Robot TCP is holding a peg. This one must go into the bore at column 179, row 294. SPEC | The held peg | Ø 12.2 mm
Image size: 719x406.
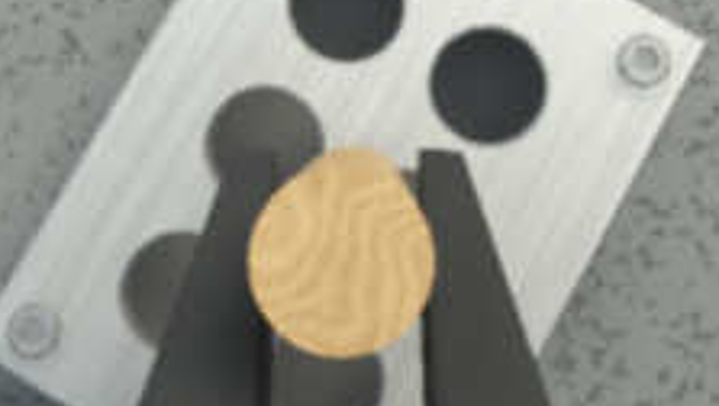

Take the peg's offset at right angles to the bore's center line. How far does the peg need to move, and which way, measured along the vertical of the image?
9.9 mm toward the bottom

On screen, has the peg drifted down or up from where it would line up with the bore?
Up

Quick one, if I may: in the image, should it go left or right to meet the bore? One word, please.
left

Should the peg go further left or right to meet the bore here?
left
